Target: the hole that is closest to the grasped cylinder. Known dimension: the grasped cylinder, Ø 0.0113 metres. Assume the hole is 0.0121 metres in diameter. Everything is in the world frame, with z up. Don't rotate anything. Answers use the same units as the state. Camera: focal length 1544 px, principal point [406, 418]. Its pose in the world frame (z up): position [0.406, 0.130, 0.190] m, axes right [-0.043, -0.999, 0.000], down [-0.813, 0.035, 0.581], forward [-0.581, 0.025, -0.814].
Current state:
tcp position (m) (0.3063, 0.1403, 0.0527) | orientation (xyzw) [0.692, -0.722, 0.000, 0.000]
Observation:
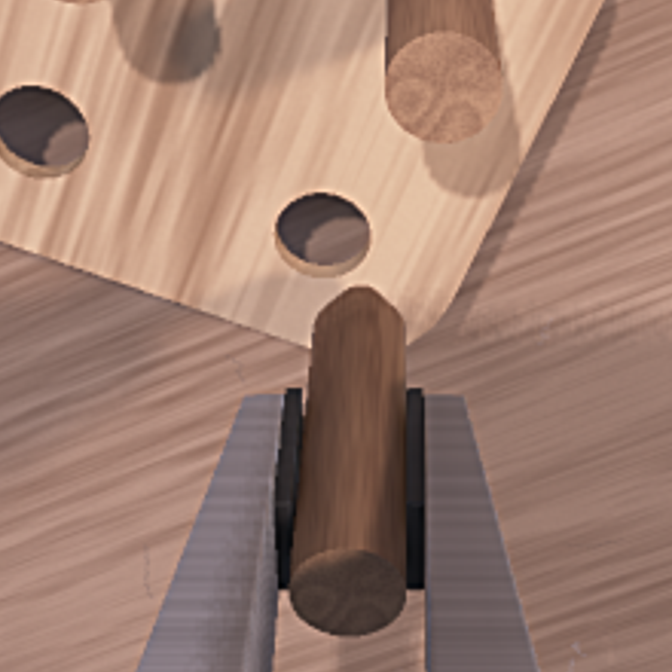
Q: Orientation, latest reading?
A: [0.692, -0.722, 0.000, 0.000]

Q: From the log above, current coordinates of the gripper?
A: (0.3063, 0.1403, 0.0527)
